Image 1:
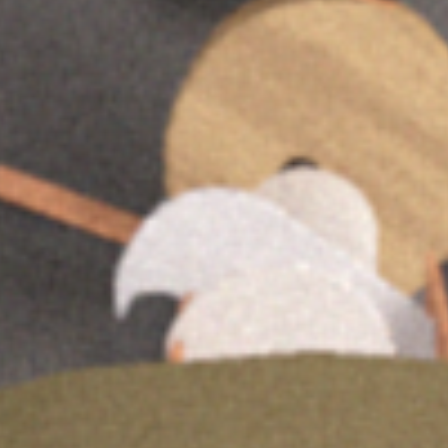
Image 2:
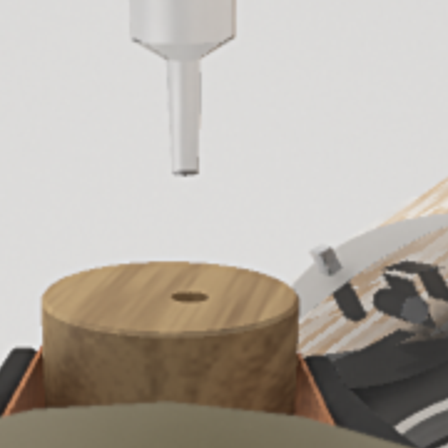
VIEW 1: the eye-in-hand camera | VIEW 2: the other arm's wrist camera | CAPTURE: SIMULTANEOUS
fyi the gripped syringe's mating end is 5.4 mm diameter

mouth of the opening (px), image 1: (299, 179)
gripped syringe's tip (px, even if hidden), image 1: (311, 208)
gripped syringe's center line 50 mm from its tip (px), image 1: (295, 294)
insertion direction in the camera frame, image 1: [-0.01, -0.27, 0.96]
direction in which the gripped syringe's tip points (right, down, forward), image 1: [0.02, -0.23, 0.97]
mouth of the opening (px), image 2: (189, 297)
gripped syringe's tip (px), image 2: (185, 173)
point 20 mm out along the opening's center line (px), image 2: (191, 174)
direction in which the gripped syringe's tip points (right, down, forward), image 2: [0.03, 0.92, 0.40]
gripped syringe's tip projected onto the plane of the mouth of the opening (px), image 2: (184, 294)
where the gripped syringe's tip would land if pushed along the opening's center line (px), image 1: (311, 177)
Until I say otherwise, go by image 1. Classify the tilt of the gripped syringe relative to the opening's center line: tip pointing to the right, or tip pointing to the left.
right
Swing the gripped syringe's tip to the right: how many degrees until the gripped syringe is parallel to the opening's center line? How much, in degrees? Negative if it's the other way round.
-1.7
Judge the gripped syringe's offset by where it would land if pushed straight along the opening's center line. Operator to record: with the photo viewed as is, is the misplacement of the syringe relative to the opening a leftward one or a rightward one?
Rightward
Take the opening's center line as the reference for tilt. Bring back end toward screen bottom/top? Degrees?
Toward screen bottom, 2.5°
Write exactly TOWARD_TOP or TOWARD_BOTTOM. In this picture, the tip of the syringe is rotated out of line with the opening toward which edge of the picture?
TOWARD_BOTTOM
